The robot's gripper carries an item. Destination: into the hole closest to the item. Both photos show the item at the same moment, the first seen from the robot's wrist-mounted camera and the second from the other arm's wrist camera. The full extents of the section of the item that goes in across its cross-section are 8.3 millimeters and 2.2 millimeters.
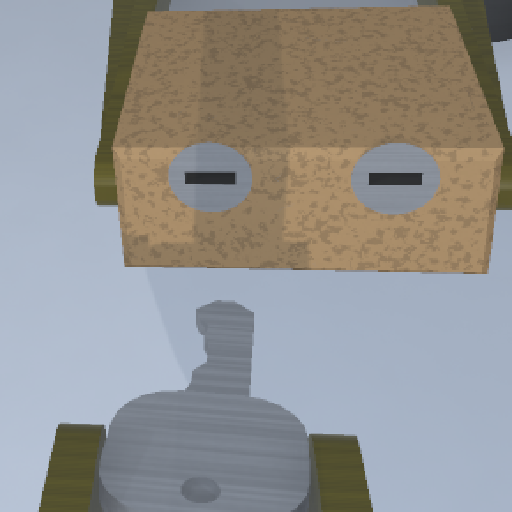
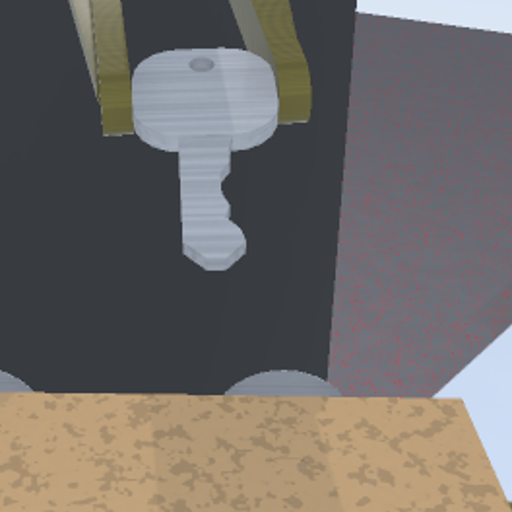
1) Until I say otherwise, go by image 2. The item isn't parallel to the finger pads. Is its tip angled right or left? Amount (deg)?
4° left

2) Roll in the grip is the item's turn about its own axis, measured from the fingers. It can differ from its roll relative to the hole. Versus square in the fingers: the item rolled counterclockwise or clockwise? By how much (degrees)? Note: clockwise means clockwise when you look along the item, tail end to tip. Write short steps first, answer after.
Across its tip, its midline runs from (206, 264) to (226, 264)
Square in the fingers, that would run from (206, 264) to (226, 264)
So it's rolled about 0°
Final answer: 0°

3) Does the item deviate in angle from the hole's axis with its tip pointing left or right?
Left

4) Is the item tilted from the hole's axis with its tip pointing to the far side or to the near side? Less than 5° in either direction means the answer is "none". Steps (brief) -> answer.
Tip at (216, 264)
30 mm back along its center line: (205, 117)
If it were straight, that would be at (200, 159)
The difference has a component of 42.7 px to the near side
At about 5.98 px/mm, that's 42.7 / 5.98 = 7.1 mm
Its tail end leans asin(7.1 / 30) = 14° that way, so its tip points to the far side
Final answer: Far side
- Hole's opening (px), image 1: (210, 177)
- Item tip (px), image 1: (225, 307)
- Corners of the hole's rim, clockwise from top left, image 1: (184, 171), (235, 172), (235, 184), (185, 183)
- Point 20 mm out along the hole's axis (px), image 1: (203, 252)
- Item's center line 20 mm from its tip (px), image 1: (215, 386)
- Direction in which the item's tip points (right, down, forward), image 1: [0.15, -0.26, 0.95]
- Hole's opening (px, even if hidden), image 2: (281, 428)
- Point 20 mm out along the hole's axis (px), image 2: (257, 313)
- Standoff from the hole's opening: 31.5 mm
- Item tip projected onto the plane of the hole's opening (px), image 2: (242, 432)
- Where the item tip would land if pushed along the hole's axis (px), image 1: (233, 180)
